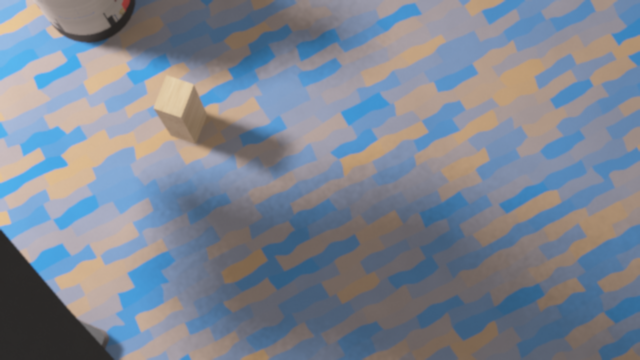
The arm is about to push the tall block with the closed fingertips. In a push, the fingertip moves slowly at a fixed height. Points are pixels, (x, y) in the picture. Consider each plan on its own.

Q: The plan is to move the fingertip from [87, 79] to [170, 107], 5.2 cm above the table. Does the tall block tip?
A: Yes

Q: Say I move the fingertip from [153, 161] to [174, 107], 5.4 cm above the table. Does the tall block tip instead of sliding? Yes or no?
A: Yes
